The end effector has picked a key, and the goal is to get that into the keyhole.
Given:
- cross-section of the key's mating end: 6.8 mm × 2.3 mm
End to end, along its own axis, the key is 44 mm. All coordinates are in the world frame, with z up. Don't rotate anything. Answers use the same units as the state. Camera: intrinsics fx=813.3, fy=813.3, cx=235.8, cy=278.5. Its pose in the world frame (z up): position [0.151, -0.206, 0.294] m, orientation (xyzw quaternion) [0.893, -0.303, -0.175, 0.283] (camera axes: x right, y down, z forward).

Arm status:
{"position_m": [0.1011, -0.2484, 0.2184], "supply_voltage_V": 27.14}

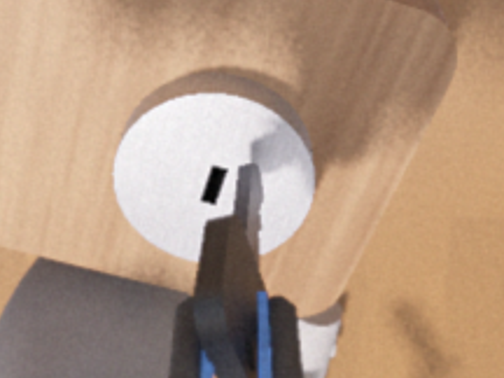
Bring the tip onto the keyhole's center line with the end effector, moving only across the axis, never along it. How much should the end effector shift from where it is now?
[-0.0073, 0.0008, 0.0005]
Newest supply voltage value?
27.14 V
